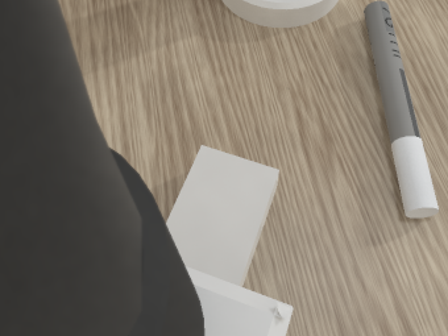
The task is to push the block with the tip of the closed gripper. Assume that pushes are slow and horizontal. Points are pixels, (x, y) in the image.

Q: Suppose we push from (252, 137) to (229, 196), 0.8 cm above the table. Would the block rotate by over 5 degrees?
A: No

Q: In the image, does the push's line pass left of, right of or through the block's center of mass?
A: Through it
